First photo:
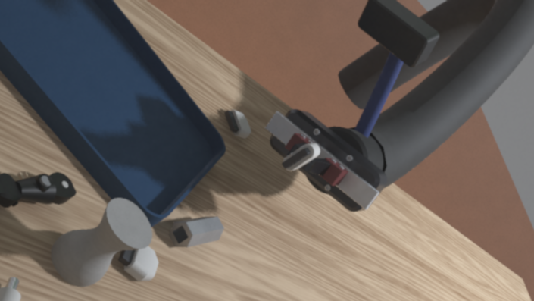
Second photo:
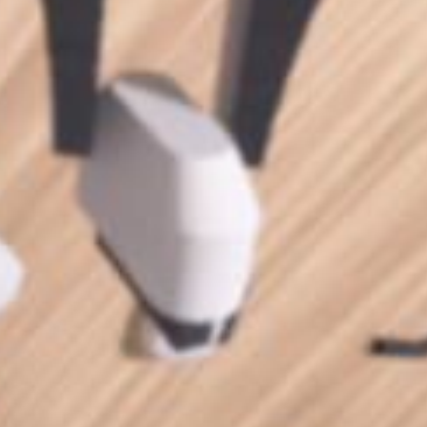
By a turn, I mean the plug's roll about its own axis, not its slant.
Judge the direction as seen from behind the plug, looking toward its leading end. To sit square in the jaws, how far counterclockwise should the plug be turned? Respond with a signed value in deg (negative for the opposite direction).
-22

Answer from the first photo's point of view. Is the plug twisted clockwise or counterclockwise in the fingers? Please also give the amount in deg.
22 deg clockwise

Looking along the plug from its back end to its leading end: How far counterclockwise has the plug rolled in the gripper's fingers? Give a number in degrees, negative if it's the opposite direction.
+22
